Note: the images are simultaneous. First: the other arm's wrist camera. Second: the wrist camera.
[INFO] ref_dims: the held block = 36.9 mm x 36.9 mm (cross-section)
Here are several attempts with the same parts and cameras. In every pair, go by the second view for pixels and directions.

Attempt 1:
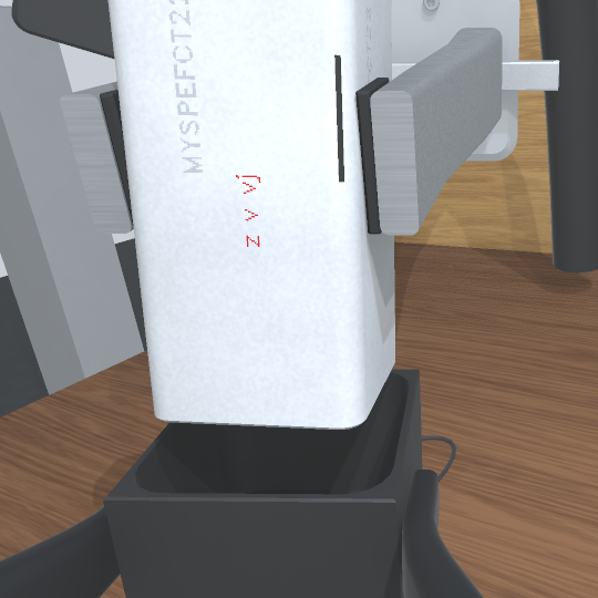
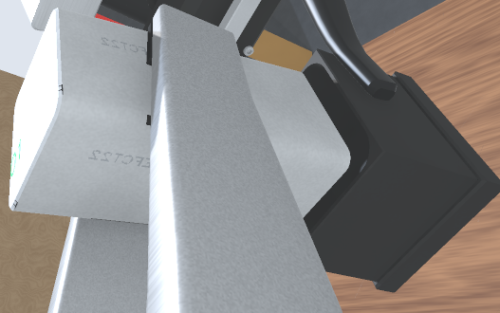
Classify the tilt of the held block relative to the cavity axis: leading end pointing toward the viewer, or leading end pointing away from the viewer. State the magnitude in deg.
away, 4.2°
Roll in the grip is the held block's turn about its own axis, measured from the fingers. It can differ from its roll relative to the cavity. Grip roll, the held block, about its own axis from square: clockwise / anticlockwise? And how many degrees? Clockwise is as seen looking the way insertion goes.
anticlockwise, 0.1°
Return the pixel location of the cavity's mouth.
(302, 149)

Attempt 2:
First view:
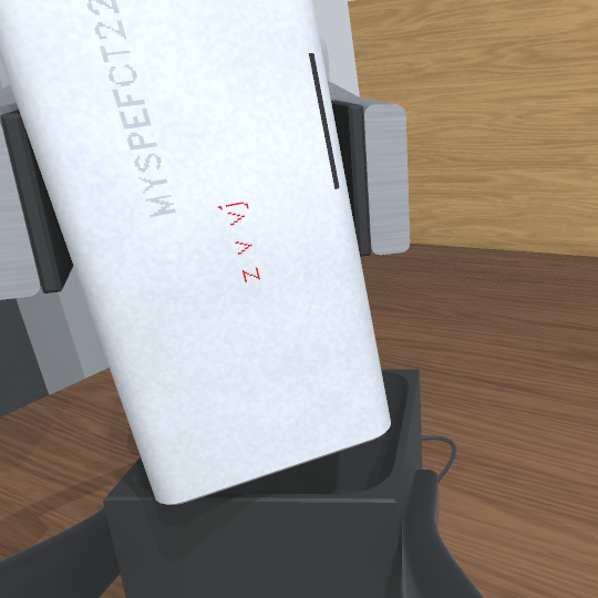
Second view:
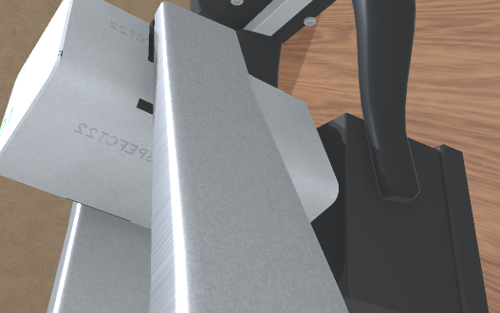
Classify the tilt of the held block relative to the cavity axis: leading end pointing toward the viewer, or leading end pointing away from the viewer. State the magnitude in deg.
away, 6.2°
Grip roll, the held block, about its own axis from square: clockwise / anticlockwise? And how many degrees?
clockwise, 0.1°
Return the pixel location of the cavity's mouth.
(292, 213)

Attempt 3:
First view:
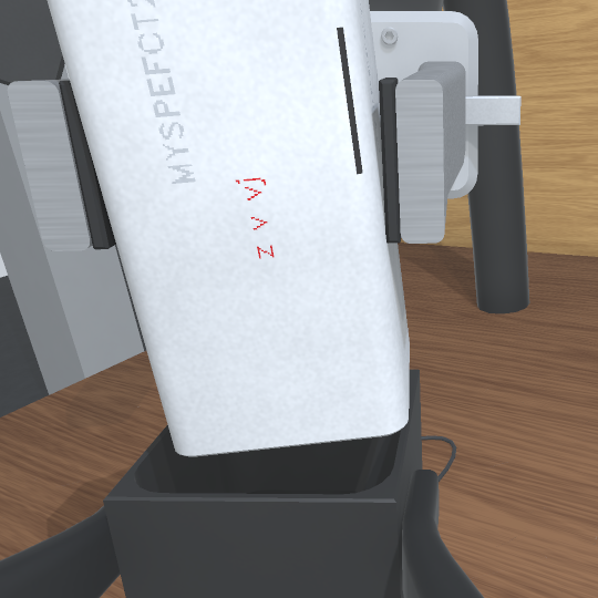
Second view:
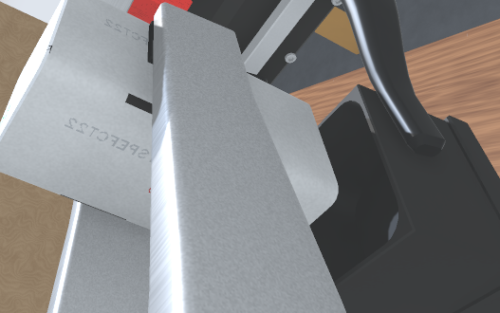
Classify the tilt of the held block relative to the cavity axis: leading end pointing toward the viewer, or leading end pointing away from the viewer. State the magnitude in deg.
away, 2.4°
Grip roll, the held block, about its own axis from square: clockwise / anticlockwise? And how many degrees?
0.0°
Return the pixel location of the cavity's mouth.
(325, 196)
